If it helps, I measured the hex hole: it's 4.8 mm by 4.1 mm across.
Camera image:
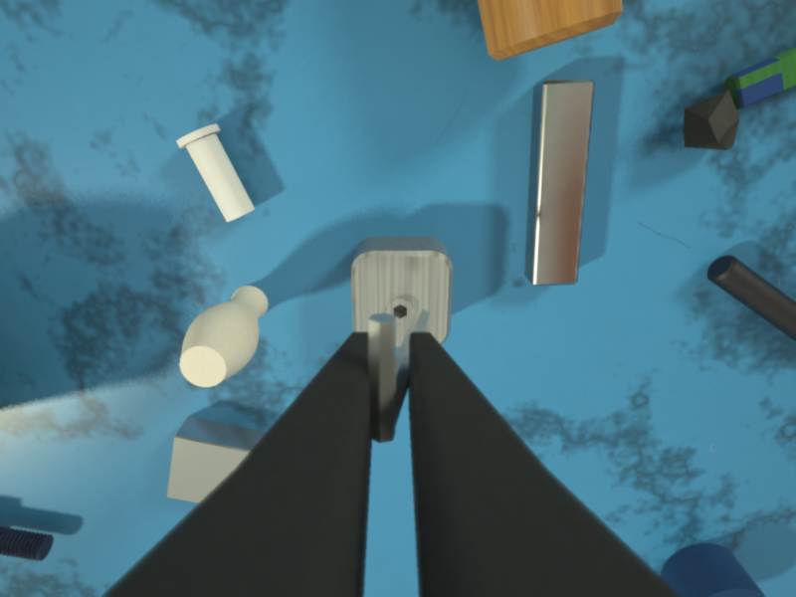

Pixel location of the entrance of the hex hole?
[400, 311]
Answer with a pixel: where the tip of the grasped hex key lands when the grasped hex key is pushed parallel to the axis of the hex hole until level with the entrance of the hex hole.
[418, 288]
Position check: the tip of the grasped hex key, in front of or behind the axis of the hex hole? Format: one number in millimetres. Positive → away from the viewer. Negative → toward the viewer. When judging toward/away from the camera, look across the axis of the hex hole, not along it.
-6.8
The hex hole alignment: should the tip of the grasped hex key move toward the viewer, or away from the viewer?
away
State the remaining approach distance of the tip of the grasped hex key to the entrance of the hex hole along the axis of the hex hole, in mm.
21.3 mm
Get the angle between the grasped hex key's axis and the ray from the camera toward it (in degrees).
21°
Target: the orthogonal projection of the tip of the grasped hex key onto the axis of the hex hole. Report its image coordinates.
[401, 342]
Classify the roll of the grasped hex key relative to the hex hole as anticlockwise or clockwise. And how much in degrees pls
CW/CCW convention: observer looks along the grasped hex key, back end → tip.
0°
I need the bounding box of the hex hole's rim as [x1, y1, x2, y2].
[393, 304, 407, 318]
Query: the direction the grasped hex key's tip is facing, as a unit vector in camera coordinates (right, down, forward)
[0.18, -0.30, 0.94]
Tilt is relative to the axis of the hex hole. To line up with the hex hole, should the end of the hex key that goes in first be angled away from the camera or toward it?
toward
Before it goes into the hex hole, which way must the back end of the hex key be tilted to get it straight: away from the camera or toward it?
The back end must be tilted 4° away from the camera.
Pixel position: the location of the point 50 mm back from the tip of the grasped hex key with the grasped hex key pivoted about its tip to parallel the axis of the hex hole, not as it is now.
[440, 433]
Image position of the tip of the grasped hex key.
[422, 316]
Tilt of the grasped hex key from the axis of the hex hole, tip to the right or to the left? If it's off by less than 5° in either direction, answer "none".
right
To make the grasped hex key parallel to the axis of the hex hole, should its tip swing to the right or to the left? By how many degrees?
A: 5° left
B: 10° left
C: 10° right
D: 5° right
B
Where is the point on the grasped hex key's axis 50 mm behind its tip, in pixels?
[384, 417]
